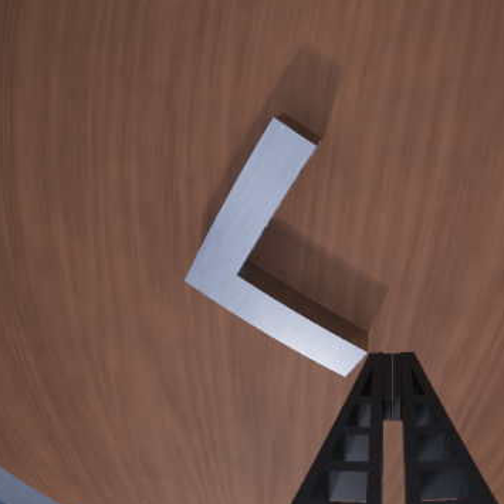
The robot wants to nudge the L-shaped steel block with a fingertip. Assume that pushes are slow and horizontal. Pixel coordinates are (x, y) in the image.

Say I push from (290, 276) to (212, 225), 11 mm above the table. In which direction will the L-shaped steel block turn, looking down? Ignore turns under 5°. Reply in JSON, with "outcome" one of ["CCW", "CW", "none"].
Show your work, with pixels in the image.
In the image, it goes mostly left.
The center of mass is at (269, 264).
The push's line passes through the center of mass.
Pushing left, through the center of mass, slides it with almost no turn.
Answer: {"outcome": "none"}
